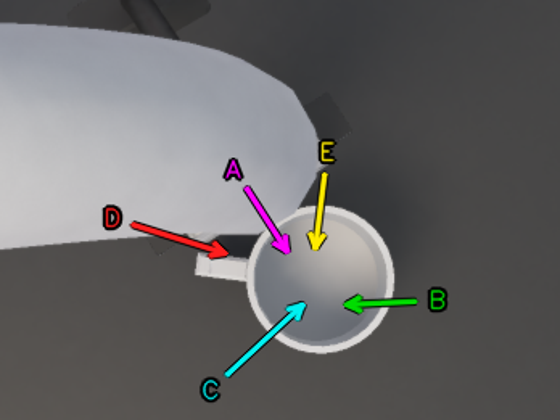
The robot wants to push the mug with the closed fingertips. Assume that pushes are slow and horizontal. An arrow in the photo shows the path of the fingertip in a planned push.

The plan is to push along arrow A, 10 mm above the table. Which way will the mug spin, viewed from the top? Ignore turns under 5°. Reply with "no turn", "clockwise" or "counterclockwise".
no turn
